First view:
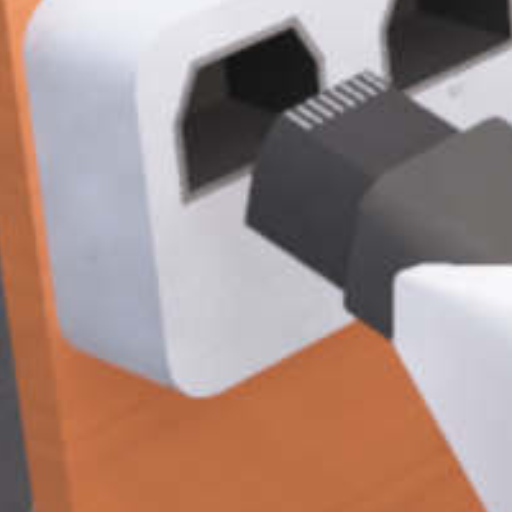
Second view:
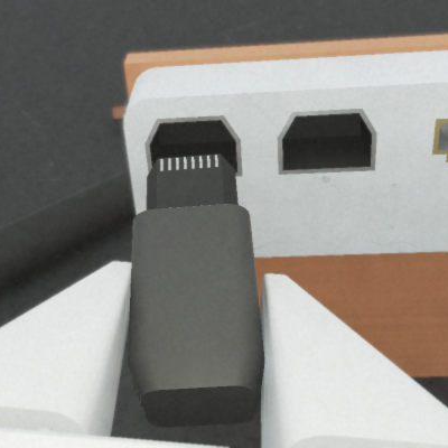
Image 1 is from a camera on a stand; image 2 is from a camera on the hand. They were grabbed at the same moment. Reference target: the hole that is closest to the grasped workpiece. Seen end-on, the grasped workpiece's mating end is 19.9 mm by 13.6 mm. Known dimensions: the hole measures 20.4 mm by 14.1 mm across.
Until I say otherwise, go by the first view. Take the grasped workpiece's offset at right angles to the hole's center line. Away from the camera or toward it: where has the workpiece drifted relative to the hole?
Away from it

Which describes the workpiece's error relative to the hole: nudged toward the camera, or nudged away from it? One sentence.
It's nudged away from the camera.

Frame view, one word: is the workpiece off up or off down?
down

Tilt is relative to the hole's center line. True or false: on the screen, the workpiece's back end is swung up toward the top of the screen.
False

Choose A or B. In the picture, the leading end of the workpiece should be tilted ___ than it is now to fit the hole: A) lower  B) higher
A

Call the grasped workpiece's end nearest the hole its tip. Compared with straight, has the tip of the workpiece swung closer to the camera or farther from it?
closer

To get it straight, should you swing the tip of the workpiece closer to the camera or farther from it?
farther

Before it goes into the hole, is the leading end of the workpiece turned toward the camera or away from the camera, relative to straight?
toward
